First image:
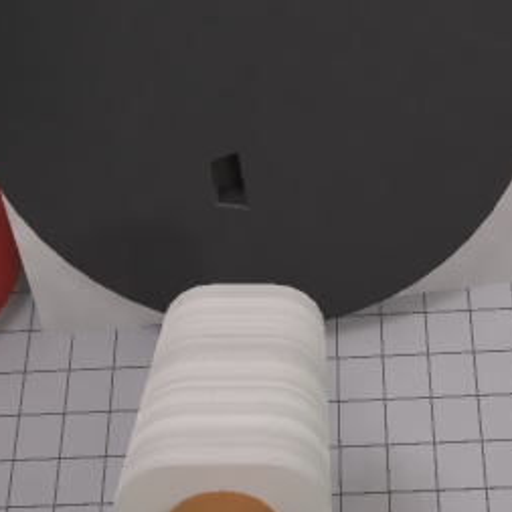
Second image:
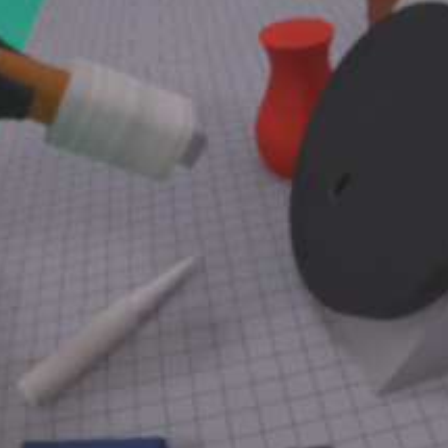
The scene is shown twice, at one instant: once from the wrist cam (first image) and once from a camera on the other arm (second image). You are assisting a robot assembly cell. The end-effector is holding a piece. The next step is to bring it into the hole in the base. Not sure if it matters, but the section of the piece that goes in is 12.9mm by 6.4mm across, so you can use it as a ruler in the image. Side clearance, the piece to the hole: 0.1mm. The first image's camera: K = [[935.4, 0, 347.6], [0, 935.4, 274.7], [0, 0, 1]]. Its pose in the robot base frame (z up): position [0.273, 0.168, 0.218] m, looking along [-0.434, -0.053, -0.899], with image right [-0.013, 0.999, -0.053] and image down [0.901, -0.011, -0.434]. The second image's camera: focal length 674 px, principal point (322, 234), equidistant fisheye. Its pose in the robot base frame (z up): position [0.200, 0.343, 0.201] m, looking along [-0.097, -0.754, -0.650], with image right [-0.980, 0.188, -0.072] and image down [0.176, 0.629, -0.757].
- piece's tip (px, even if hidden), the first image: (249, 330)
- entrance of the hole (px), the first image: (227, 182)
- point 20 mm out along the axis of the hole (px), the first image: (222, 221)
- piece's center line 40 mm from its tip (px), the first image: (231, 487)
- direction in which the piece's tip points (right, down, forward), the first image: [-0.04, -0.45, 0.89]
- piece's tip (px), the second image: (200, 150)
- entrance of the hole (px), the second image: (339, 185)
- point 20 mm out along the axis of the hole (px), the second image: (297, 171)
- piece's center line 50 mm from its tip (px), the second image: (66, 102)
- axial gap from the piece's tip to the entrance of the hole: 62.5 mm
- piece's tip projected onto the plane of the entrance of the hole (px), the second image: (344, 195)
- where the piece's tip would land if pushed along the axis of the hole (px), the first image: (258, 179)

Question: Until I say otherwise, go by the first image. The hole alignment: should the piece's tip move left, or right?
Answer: left

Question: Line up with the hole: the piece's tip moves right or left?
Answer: left

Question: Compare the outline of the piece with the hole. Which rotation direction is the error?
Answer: Clockwise

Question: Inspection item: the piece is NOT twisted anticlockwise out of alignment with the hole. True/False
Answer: True

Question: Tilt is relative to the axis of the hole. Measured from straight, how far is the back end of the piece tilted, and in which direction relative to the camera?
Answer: 2°, toward the camera

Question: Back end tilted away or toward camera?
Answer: toward

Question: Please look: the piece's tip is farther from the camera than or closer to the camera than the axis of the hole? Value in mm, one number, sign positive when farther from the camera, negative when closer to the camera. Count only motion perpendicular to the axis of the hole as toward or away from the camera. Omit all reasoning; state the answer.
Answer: -1.4

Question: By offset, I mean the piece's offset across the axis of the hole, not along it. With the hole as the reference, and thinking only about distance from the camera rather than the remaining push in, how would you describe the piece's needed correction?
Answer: Further from the camera
